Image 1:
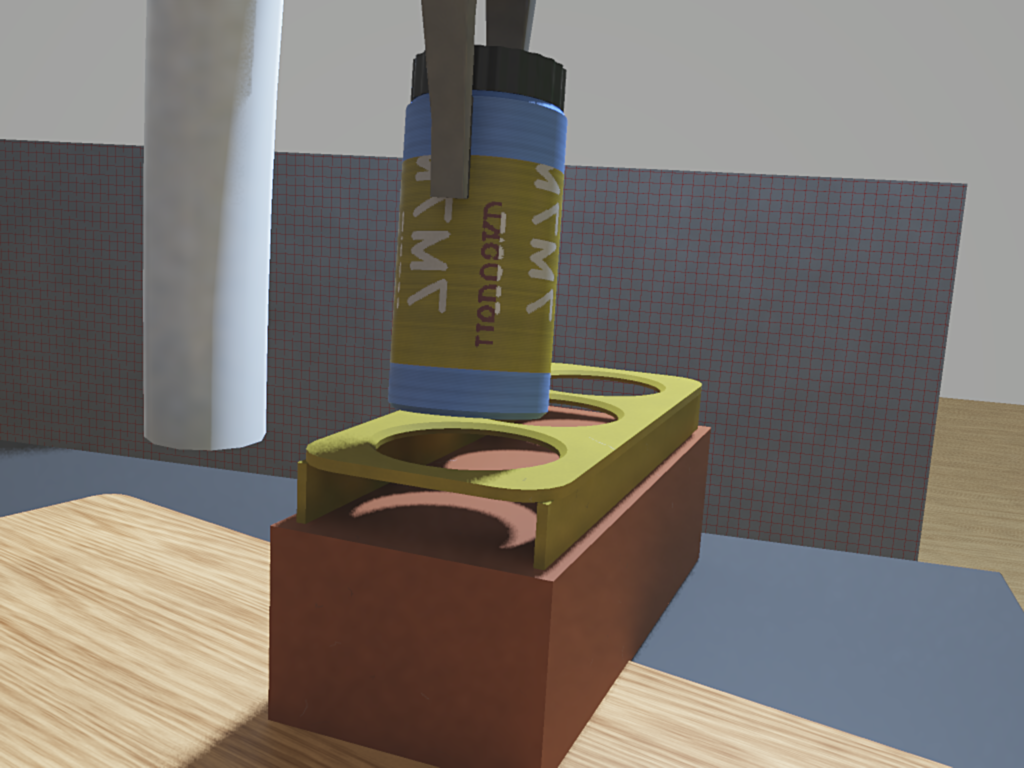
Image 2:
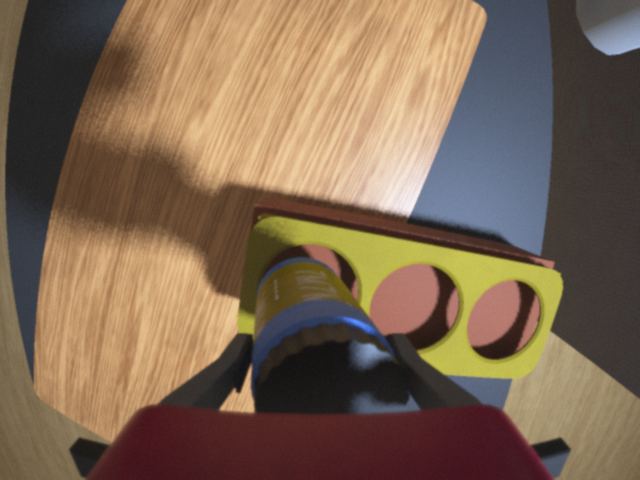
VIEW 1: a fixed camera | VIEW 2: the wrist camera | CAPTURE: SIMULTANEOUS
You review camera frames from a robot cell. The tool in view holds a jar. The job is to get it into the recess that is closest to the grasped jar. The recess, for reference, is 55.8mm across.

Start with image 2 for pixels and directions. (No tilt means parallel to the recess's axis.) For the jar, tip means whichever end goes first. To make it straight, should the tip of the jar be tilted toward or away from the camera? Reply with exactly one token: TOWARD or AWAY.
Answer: TOWARD
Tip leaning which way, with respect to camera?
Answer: Away from the camera.
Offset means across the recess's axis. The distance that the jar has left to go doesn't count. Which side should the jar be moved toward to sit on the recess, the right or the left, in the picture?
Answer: right
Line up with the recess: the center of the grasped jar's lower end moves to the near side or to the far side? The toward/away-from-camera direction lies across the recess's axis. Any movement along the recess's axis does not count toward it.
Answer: Near side
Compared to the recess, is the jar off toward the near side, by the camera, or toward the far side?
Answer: Toward the far side, 0.8 mm.
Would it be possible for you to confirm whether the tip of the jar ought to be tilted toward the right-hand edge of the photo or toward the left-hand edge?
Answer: It ought to be tilted toward the right-hand edge.
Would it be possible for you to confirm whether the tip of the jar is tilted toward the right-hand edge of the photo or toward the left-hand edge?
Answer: It is tilted toward the left-hand edge.
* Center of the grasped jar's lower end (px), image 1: [467, 412]
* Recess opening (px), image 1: [468, 443]
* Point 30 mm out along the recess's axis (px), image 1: [473, 345]
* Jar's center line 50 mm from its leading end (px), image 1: [478, 242]
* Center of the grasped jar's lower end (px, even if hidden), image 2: [300, 299]
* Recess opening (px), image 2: [309, 293]
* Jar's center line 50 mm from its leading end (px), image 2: [312, 338]
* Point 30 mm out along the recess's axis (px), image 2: [307, 312]
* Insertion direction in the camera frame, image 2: [0.00, -0.17, 0.98]
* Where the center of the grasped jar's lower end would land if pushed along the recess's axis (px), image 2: [301, 293]
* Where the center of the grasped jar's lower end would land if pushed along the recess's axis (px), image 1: [466, 446]
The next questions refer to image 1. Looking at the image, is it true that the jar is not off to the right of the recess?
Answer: Yes
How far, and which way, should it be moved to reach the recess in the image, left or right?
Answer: 0.7 mm right
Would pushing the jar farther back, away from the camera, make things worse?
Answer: No
